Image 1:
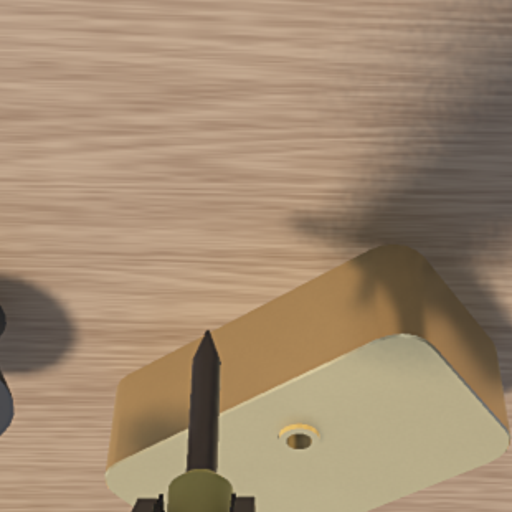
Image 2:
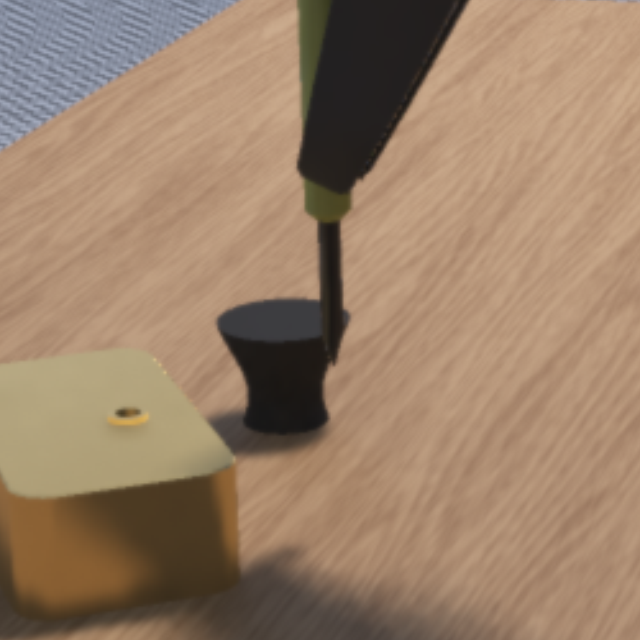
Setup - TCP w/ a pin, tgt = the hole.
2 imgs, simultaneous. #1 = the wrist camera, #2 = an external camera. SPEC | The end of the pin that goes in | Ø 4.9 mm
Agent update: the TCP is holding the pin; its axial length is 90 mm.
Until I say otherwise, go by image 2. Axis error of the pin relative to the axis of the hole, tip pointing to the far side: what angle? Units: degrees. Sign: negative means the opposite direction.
1
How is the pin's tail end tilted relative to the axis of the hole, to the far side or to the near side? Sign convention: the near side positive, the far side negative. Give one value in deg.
1
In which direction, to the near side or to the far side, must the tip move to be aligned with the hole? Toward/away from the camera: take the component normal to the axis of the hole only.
Near side
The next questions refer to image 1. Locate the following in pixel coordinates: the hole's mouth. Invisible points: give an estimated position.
[299, 441]
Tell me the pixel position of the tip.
[207, 331]
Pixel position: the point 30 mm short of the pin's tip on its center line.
[201, 467]
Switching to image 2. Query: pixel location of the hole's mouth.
[127, 412]
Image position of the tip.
[333, 365]
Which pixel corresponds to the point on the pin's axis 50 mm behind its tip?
[326, 137]
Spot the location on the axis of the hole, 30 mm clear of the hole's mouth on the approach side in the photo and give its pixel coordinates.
[122, 275]
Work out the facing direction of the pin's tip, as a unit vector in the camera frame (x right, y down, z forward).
[0.03, 0.99, 0.15]
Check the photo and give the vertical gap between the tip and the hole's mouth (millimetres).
7.8 mm
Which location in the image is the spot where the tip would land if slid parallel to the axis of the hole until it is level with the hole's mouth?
[334, 400]
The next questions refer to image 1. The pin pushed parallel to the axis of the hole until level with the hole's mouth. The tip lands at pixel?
[209, 300]
